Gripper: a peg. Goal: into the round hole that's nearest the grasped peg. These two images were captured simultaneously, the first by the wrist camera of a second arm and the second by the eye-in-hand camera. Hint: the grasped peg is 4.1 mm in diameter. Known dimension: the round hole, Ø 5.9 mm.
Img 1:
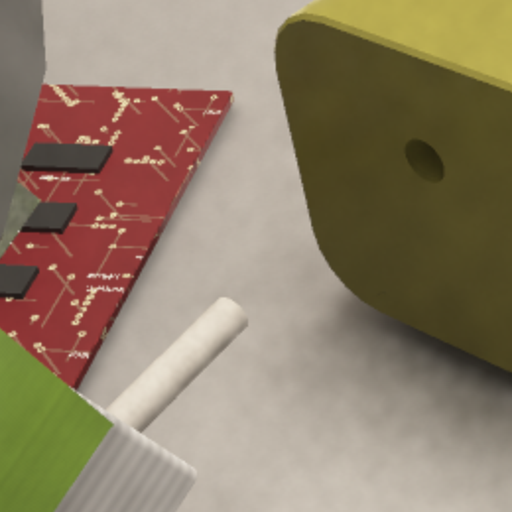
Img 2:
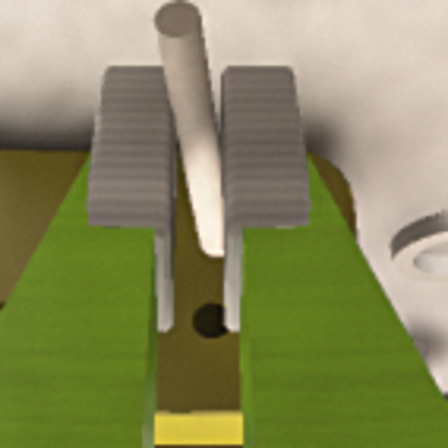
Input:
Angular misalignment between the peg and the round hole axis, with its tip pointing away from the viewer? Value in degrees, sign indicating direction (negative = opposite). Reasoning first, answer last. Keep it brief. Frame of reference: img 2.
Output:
Tip at [217, 241]
30 mm back along its center line: [192, 106]
If it were straight, that would be at [215, 121]
The difference has a component of 16.3 px away from the viewer
At about 9.02 px/mm, that's 16.3 / 9.02 = 1.8 mm
Its back end leans asin(1.8 / 30) = 3° that way, so its tip points toward the viewer
Answer: -3
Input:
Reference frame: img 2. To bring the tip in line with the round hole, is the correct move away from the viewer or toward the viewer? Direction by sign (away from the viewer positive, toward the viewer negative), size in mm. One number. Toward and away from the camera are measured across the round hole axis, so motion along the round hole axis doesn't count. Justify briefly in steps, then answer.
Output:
Img 2: tip at [217, 241], round hole at [211, 320]
Img 1: tip at [232, 312], round hole at [424, 161]
Let g be the gap along the axis, d the offset away from img 2's camera, and s the offset to the right in img 2
s ≈ 0.9 mm
In img 2 it looks 9.8 mm out along the axis: 0.3 g + 0.95 d - 0.01 s = 9.8
In img 1 it looks 25.5 mm out along the axis: 0.82 g + 0.4 d + 0.41 s = 25.5
Solving: g = 30.3 mm, d = 0.8 mm
Answer: -0.8
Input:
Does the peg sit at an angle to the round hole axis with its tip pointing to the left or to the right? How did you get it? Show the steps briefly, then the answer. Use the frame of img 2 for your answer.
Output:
Tip at [217, 241]
30 mm back along its center line: [192, 106]
If it were straight, that would be at [215, 121]
The difference has a component of 22.8 px to the left
At about 10.51 px/mm, that's 22.8 / 10.51 = 2.2 mm
Its back end leans asin(2.2 / 30) = 4° that way, so its tip points to the right
Answer: Right
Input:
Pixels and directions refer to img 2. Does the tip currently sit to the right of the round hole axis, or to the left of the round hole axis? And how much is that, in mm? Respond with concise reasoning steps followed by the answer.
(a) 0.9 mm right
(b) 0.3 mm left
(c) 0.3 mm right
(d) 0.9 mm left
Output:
Tip at [217, 241], round hole at [211, 320]
Gap along the axis ≈ 30.4 mm
Pushed straight in, it lands at [218, 317]
Its miss has a component of 6.3 px to the right
Scale that way ≈ 6.78 px/mm
Offset = 6.3 / 6.78 = 0.9 mm
Answer: a
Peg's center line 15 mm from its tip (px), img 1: [136, 408]
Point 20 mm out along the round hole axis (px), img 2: [210, 274]
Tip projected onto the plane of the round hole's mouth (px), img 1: [419, 162]
